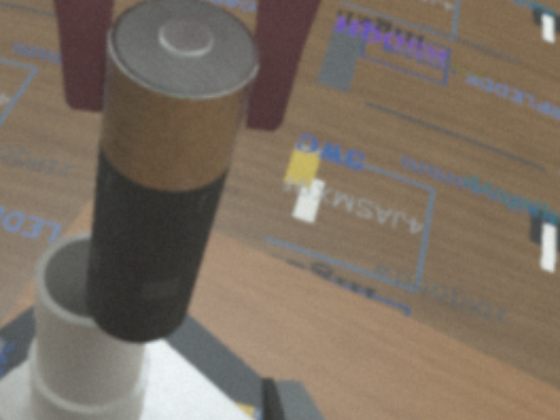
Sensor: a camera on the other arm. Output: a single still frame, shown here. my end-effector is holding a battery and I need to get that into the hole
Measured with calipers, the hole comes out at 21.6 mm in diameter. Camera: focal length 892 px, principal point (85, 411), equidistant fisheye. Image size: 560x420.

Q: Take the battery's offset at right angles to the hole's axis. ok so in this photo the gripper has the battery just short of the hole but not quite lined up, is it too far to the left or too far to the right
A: too far to the right
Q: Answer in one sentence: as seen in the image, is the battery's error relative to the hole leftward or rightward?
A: Its error is rightward.
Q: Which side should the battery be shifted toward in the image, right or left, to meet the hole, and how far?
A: Left, 9 mm
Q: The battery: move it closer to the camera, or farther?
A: Farther
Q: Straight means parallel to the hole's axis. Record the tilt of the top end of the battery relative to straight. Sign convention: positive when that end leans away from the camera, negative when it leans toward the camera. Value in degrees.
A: -6°
